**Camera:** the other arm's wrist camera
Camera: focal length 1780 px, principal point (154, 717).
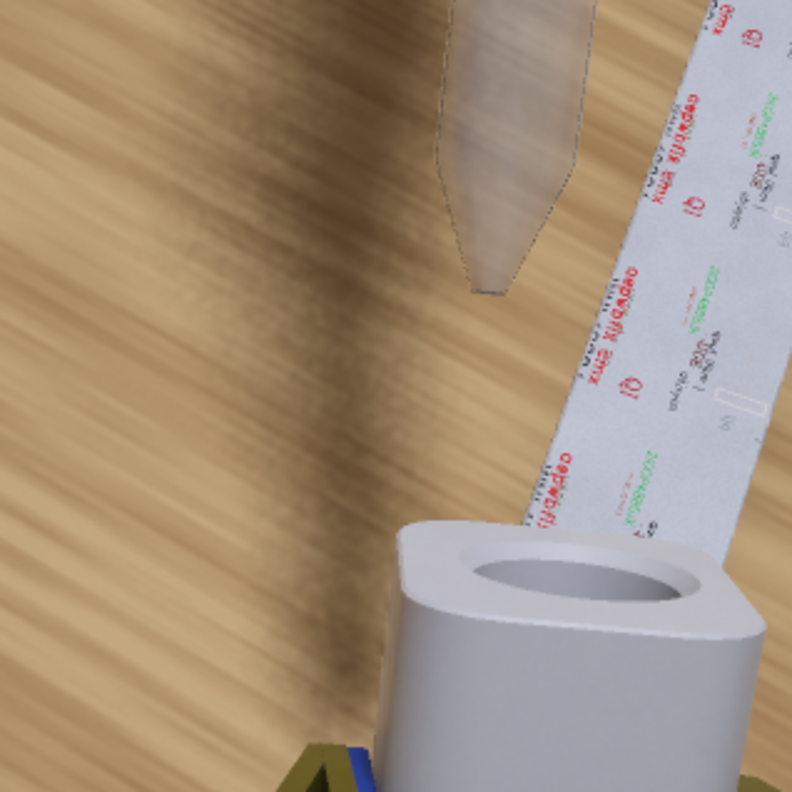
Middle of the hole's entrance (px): (578, 569)
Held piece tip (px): (488, 292)
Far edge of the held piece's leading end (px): (488, 291)
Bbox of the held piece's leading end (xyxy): [471, 290, 505, 294]
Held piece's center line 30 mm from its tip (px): (515, 68)
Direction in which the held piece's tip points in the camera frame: [-0.06, 0.94, 0.33]
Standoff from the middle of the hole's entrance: 1.9 cm
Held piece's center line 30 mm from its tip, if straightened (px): (515, 68)
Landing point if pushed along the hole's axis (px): (472, 424)
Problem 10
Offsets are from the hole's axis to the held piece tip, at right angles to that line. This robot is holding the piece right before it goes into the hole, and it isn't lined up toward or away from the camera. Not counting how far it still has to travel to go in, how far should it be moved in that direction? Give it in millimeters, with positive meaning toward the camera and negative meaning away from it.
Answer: +86 mm
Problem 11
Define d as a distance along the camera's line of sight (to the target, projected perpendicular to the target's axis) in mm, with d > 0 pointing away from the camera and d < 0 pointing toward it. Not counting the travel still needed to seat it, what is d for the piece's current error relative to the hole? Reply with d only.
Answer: 86
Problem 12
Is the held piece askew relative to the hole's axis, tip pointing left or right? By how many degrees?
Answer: 0 degrees
